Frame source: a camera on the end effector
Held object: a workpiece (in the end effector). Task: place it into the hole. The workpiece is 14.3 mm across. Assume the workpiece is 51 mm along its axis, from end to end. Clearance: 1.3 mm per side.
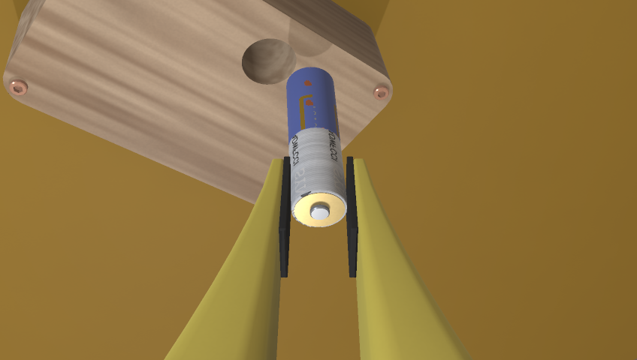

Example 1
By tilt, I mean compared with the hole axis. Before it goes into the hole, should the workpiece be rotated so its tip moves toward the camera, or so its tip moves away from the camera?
It should be rotated so its tip moves away from the camera.

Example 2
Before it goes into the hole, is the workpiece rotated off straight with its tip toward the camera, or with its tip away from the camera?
It's rotated with its tip toward the camera.

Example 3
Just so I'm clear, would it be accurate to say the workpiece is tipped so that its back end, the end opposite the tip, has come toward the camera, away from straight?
No

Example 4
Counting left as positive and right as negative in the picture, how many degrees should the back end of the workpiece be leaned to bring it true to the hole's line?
-5°

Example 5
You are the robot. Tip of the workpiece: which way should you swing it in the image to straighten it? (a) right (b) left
b

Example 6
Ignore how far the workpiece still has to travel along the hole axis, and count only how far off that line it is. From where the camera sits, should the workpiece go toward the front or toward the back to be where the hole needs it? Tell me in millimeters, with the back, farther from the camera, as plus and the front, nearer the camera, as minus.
-3.4 mm

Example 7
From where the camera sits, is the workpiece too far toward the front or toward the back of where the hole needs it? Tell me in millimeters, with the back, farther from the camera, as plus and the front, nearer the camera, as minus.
+3.4 mm

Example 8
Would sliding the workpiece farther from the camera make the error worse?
Yes

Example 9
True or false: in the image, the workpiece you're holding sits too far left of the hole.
False

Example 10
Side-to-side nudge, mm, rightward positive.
-10.8 mm
